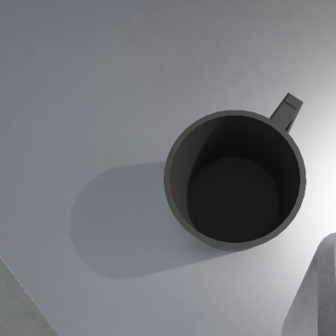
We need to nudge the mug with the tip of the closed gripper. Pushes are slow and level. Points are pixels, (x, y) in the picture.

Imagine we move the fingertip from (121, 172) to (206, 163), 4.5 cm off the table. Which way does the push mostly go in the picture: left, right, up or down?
right

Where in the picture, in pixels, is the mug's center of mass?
(238, 186)

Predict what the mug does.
It slides, and turns clockwise by about 10° (seen from above).
